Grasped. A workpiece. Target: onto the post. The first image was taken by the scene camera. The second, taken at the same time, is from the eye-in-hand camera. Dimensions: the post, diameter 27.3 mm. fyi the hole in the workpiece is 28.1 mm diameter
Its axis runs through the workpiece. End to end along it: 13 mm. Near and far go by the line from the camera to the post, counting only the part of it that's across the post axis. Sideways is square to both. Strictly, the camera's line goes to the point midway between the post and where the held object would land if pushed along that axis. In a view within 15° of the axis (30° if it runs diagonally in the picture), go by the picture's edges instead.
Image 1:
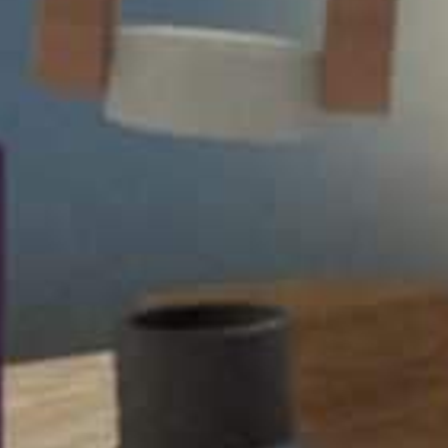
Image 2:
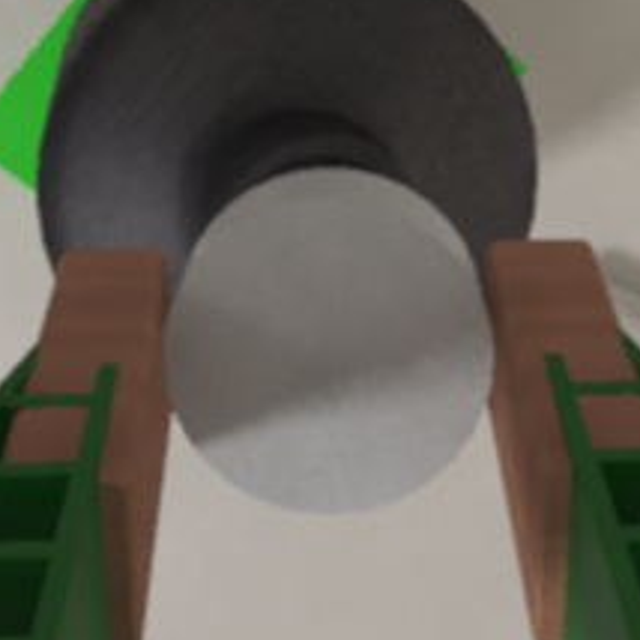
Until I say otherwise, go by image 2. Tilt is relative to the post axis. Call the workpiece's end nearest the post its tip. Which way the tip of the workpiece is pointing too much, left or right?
It points too much to the right.
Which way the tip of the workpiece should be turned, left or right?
It should be turned to the left.
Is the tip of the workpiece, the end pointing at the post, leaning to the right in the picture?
Yes
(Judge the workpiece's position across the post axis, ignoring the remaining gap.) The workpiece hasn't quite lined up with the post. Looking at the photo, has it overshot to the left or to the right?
It has overshot to the left.
